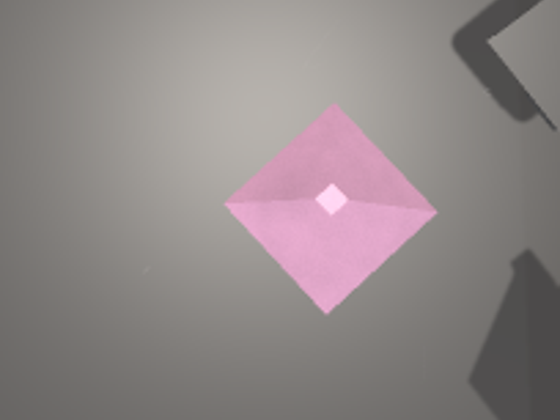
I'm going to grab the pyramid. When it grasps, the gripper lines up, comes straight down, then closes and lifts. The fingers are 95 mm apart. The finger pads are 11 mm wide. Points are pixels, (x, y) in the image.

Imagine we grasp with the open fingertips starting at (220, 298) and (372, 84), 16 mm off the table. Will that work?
No.
